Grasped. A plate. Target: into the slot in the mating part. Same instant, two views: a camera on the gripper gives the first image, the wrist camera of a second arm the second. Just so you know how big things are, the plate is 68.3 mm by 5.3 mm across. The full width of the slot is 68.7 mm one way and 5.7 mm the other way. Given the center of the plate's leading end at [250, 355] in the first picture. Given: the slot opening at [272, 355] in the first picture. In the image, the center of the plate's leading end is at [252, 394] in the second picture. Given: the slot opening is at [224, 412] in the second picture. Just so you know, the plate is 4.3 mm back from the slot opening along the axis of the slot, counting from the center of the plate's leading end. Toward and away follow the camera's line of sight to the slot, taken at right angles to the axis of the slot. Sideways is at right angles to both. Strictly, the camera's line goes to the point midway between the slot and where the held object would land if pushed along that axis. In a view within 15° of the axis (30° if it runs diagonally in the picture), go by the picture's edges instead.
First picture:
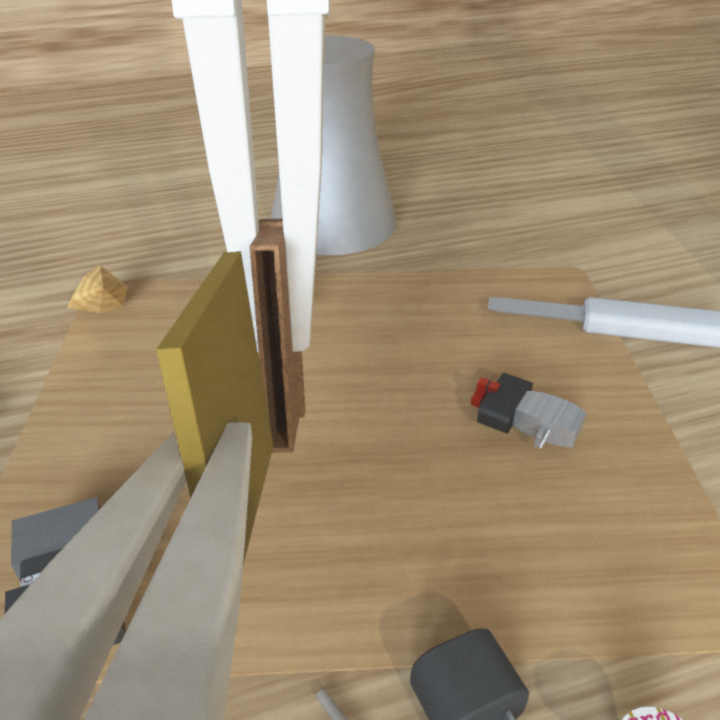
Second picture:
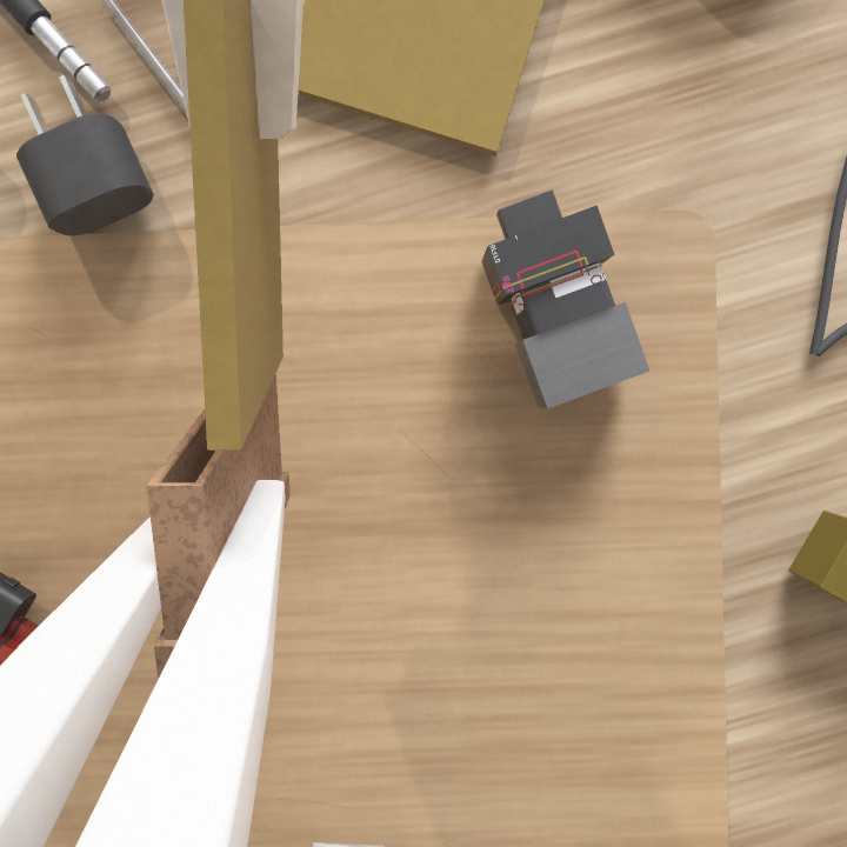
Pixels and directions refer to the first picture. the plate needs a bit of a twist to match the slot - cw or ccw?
cw

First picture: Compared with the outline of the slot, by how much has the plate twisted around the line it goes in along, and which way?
Anticlockwise, 3°.

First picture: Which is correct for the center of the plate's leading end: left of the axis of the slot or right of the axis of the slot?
left

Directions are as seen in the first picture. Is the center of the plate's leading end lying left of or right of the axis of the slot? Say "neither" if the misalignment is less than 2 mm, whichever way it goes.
left

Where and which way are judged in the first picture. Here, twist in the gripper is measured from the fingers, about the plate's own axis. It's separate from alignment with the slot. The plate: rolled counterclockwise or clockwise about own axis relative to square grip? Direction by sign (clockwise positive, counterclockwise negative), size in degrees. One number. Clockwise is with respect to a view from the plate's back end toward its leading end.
-3

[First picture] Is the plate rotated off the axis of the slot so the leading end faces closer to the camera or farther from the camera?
closer

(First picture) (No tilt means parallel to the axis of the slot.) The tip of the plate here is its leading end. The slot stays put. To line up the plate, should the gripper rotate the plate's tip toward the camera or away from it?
Rotate the tip 3° away from the camera.
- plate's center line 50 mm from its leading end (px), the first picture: [217, 439]
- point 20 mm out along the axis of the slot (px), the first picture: [264, 380]
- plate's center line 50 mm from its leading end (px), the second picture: [243, 125]
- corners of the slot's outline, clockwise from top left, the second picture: [243, 365], [267, 365], [194, 481], [159, 481]
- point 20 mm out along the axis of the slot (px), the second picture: [215, 314]
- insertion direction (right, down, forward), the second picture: [0.00, 0.94, 0.34]
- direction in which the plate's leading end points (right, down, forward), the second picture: [-0.03, 0.96, 0.29]
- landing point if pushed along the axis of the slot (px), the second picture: [254, 415]
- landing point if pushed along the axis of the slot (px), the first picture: [252, 350]

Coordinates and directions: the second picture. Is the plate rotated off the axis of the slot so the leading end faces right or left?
left
